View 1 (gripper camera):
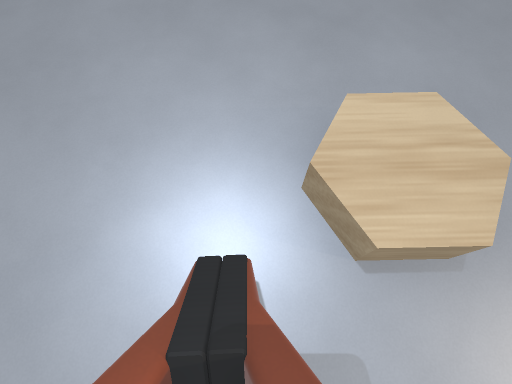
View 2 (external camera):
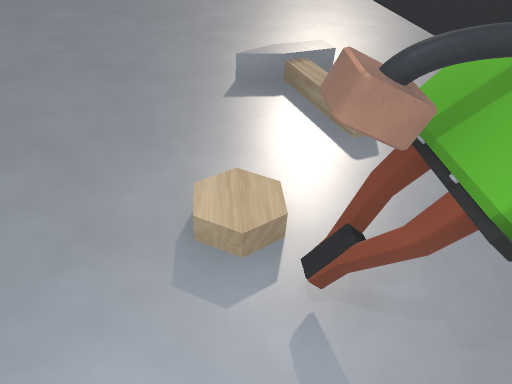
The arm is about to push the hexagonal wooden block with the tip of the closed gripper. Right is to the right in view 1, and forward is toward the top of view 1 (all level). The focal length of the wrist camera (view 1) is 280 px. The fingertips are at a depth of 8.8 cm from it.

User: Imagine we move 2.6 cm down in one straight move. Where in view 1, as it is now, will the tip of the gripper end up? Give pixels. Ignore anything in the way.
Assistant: (231, 285)

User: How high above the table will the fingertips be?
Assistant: -1.0 cm

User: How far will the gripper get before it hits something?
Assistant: About 1.3 cm
